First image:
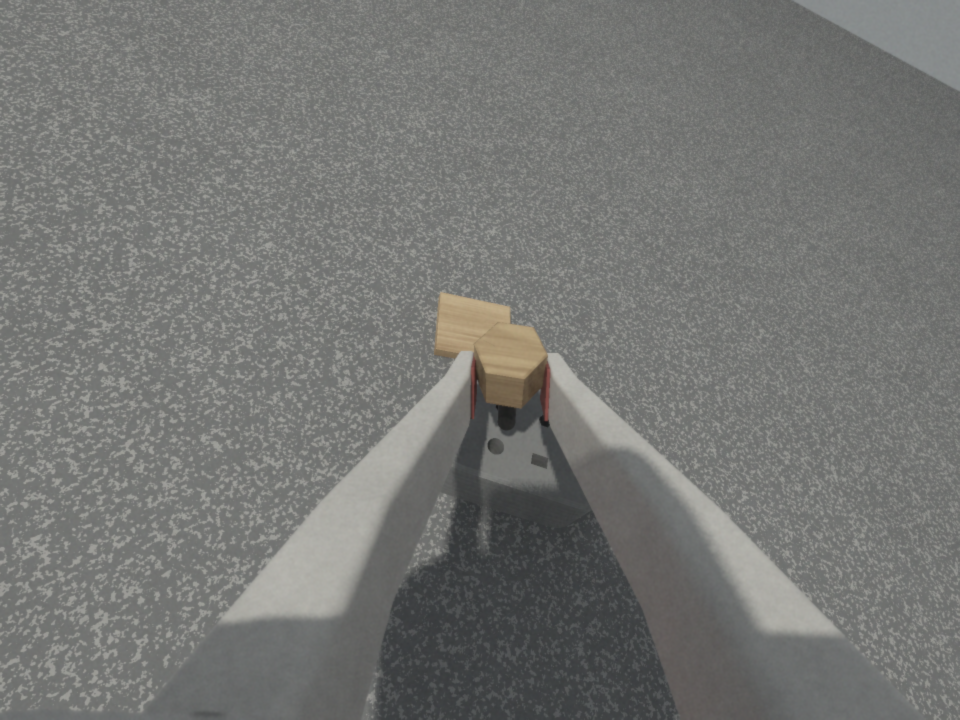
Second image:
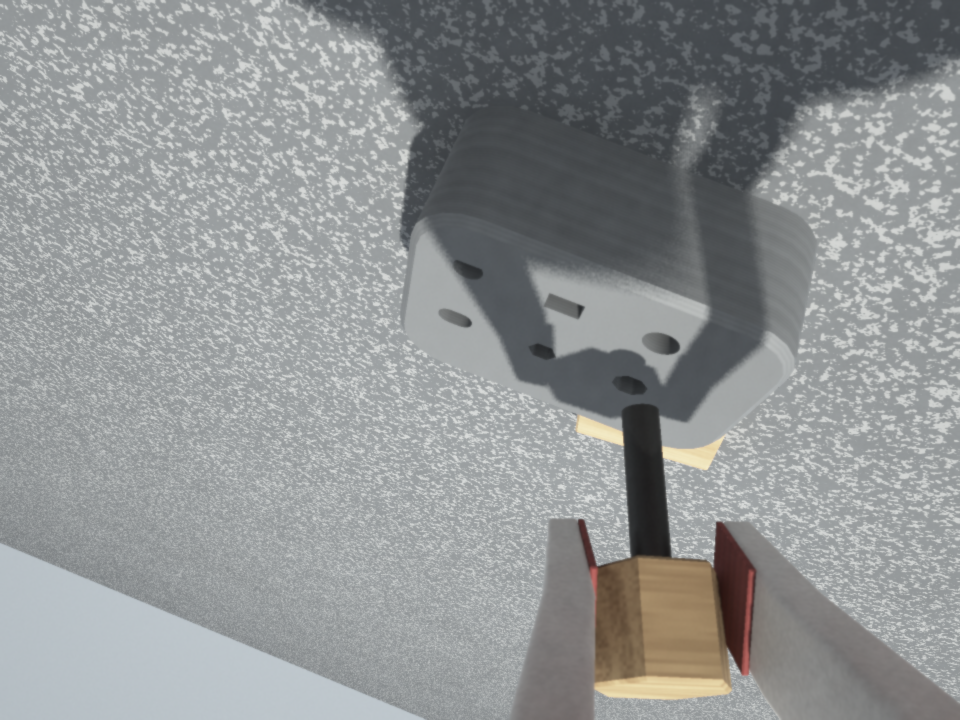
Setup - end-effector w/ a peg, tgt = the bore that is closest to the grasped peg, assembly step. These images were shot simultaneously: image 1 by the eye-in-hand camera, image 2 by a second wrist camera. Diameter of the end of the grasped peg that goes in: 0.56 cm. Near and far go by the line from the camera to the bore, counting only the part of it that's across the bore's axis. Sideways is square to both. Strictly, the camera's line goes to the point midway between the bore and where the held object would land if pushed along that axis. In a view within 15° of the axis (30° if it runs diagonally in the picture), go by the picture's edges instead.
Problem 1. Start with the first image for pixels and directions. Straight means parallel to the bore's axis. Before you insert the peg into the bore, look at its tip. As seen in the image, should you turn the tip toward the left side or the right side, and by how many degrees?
The left side, 15.6 degrees
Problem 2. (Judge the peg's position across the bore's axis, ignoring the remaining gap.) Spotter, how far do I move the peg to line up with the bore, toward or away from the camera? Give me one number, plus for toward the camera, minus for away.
+3.3 mm
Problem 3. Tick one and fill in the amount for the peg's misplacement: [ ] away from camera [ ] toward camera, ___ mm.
Away from camera, 3.3 mm
